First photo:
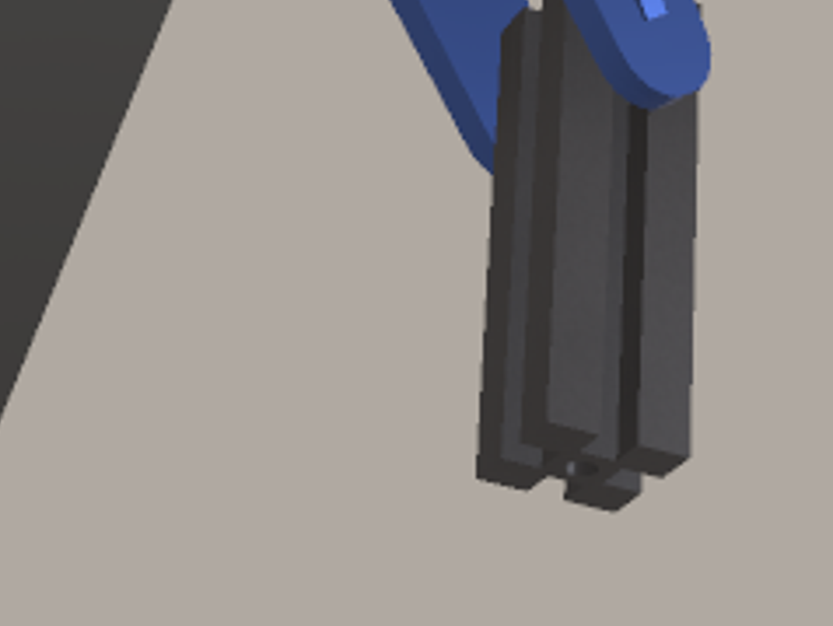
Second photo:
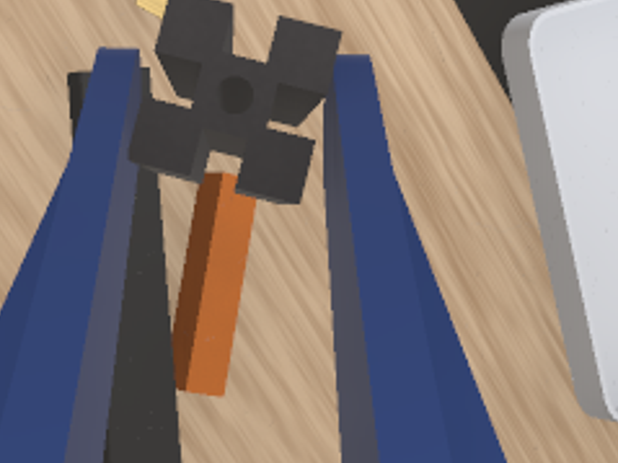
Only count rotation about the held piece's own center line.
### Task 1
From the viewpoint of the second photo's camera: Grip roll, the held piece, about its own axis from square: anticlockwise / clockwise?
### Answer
Clockwise
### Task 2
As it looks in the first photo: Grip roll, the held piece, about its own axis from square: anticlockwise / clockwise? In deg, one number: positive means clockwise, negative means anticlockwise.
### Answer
-13
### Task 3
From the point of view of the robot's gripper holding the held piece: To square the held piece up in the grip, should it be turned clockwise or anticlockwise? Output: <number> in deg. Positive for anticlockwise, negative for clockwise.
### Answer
13
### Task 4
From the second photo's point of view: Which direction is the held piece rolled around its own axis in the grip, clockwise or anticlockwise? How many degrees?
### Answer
Clockwise, 13°
